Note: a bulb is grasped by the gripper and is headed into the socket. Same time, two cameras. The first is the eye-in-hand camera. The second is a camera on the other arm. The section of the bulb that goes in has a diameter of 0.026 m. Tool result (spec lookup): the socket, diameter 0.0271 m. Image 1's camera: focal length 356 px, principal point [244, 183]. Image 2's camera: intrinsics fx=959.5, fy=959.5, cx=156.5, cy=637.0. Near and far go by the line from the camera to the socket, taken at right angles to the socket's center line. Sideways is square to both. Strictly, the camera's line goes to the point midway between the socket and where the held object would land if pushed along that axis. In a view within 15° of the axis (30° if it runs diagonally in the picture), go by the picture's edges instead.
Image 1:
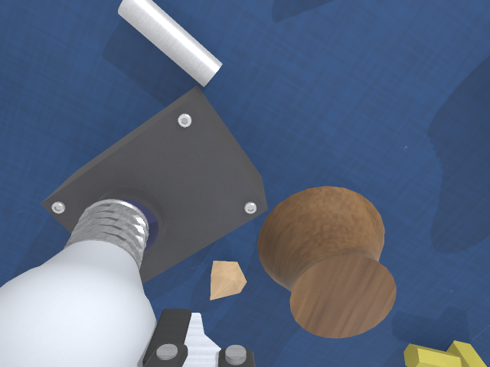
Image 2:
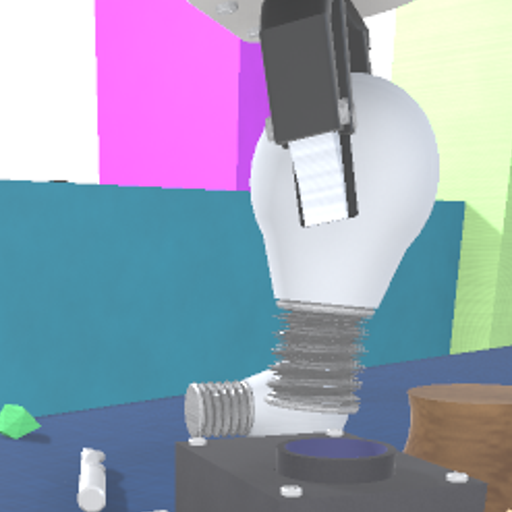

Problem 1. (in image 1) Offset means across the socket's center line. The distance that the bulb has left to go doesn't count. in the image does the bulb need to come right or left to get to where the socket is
right
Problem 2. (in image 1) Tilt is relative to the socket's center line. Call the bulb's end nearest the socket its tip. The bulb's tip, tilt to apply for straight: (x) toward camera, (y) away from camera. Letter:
y
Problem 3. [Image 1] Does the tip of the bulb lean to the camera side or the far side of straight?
It leans to the camera side, by 2°.
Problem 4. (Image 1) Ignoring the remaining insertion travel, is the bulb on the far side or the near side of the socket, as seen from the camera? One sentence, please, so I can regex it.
It is on the near side.
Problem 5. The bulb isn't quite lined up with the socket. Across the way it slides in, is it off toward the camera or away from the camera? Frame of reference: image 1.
toward
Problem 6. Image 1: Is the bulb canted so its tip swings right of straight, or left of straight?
Left
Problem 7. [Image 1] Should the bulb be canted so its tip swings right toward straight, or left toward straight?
Right
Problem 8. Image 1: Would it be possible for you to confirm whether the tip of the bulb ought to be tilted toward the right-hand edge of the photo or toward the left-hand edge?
It ought to be tilted toward the right-hand edge.
